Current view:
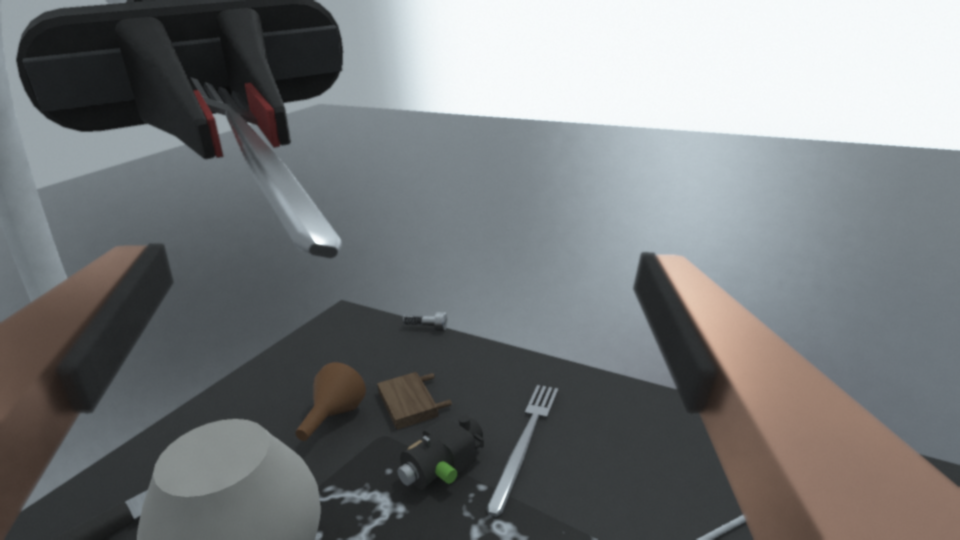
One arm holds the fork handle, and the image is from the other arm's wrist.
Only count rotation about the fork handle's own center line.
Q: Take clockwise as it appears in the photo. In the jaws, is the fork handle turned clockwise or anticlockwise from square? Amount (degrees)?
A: Clockwise, 28 degrees
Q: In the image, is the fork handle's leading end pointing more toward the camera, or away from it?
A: Toward
